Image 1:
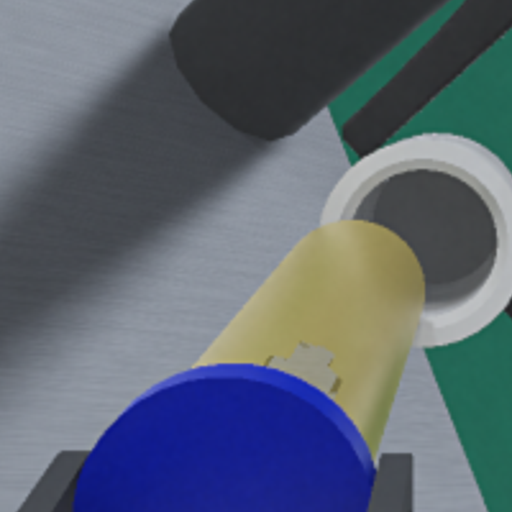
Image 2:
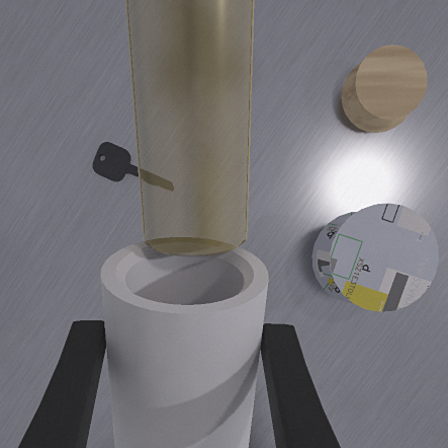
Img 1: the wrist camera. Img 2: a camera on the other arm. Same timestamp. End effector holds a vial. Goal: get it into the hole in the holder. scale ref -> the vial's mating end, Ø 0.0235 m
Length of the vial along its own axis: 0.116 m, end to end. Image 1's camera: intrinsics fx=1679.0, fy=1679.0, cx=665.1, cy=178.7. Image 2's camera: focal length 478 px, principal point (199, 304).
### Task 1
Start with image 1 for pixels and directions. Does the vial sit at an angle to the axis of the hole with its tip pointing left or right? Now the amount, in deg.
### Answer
right, 1°
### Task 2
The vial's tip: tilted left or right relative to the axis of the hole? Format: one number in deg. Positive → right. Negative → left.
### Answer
1
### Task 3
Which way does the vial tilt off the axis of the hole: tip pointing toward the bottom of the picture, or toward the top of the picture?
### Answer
up
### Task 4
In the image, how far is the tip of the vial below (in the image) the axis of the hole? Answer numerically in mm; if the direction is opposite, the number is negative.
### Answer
7
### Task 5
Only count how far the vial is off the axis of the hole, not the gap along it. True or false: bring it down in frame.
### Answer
False
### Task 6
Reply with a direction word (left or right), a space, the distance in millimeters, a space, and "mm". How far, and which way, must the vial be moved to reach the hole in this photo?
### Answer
right 11 mm
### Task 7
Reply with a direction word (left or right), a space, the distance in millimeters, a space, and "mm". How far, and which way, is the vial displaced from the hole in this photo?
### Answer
left 11 mm
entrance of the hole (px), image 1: (422, 244)
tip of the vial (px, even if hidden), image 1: (353, 290)
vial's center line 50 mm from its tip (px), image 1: (313, 361)
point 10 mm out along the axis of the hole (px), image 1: (419, 249)
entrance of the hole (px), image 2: (185, 269)
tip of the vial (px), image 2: (195, 239)
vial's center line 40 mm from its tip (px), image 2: (190, 38)
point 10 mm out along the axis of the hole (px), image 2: (186, 223)
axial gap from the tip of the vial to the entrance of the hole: 1 mm
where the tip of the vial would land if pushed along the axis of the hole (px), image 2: (195, 243)
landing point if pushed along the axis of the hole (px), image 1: (353, 289)
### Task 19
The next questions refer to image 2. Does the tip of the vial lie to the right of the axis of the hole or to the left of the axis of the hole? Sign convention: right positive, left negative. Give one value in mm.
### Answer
2
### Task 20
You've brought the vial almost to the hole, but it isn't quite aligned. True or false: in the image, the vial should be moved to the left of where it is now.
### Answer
True
